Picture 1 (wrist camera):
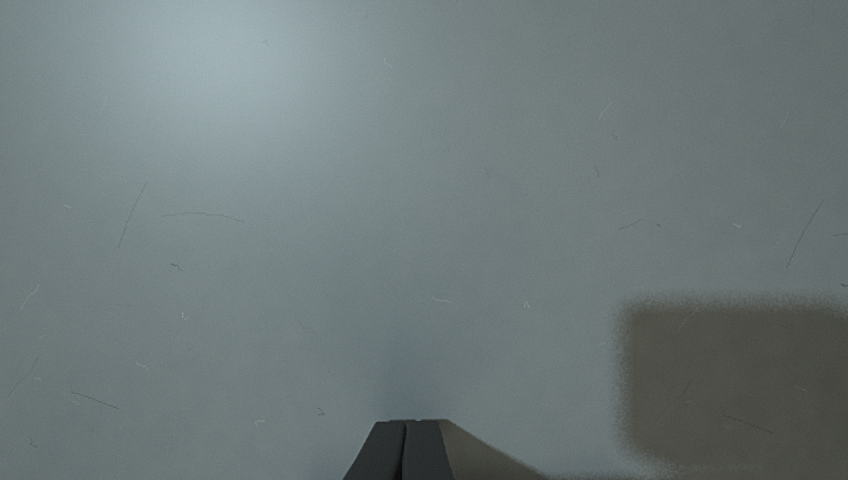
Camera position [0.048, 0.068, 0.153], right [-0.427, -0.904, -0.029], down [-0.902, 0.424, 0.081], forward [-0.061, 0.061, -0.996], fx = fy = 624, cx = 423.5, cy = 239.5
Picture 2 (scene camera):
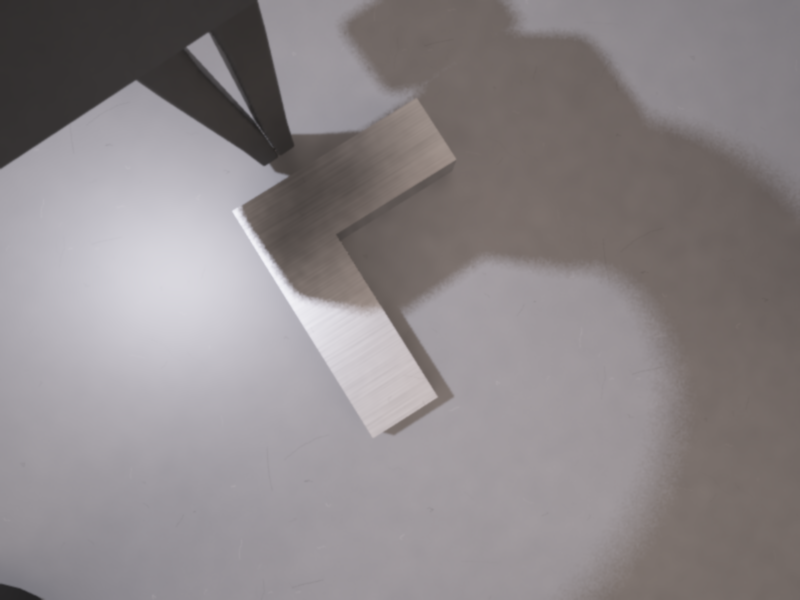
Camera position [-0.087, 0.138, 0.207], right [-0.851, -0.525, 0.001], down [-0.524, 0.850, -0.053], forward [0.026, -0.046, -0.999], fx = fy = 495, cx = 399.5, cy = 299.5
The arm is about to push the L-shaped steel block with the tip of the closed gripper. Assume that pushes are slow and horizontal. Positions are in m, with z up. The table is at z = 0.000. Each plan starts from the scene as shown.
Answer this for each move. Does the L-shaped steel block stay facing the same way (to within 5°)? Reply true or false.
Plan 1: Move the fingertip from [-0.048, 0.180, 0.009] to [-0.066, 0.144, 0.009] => false
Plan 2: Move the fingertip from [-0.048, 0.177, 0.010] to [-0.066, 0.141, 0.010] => false
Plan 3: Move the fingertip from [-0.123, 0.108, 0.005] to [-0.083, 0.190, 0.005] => false
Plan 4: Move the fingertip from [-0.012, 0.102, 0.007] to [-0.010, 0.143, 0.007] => false
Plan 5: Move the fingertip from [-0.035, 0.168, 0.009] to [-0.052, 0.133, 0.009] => true
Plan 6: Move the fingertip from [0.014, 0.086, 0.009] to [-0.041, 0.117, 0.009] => true
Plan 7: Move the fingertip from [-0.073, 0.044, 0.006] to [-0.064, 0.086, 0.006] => true
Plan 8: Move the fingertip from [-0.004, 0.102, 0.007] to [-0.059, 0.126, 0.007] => true
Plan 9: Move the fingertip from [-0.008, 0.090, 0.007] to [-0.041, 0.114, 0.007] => true
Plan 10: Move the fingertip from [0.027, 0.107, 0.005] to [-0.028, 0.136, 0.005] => false
